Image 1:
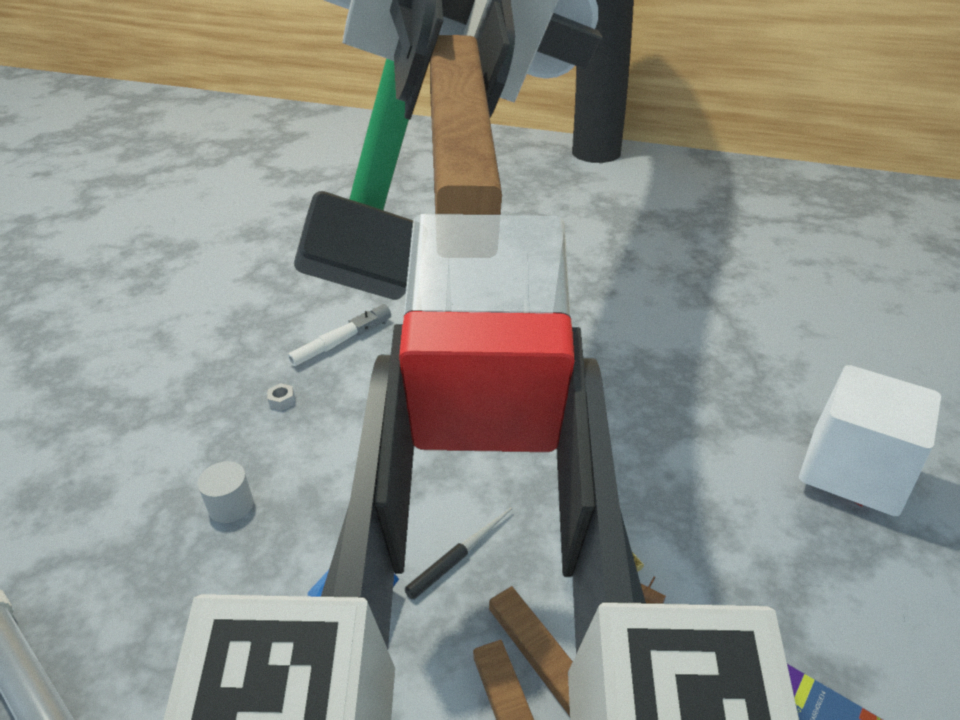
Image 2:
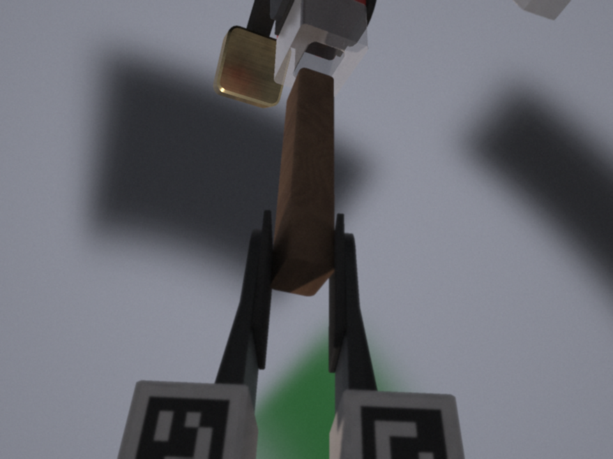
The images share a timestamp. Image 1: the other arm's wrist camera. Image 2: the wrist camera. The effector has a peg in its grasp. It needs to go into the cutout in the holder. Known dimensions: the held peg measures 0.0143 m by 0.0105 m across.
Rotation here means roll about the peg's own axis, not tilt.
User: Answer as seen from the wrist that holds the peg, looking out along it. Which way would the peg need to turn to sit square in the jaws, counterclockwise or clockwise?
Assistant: counterclockwise
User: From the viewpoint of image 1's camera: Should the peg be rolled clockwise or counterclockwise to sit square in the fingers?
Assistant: clockwise
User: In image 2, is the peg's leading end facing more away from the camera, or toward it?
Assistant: away
